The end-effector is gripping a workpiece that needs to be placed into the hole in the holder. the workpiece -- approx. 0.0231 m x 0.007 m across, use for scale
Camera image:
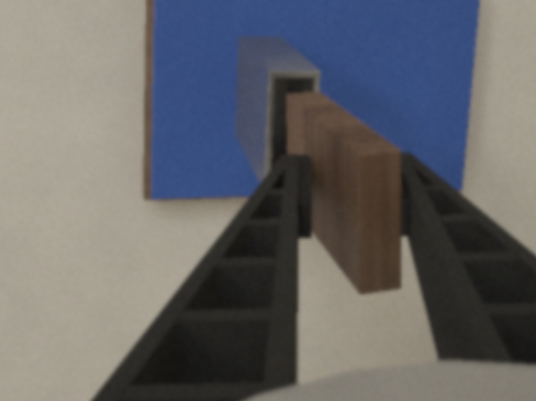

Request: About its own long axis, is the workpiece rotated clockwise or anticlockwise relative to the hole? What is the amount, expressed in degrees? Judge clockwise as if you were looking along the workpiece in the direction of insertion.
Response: 4.1 deg anticlockwise

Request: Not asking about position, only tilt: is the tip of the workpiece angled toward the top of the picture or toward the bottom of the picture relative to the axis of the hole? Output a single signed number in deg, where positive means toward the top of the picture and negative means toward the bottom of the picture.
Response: -1.8

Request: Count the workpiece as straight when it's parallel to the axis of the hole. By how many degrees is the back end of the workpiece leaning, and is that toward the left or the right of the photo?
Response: 2.2°, toward the right.

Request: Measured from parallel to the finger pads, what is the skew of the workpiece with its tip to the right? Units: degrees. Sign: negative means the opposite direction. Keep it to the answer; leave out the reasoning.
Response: -15.1

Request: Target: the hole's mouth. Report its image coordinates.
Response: (292, 131)

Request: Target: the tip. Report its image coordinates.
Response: (304, 147)

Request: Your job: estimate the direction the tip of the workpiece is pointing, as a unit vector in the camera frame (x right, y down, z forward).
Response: [-0.27, -0.17, 0.95]

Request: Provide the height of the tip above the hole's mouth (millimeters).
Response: 15.9

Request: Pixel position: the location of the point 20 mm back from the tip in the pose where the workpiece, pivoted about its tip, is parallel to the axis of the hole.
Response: (328, 178)
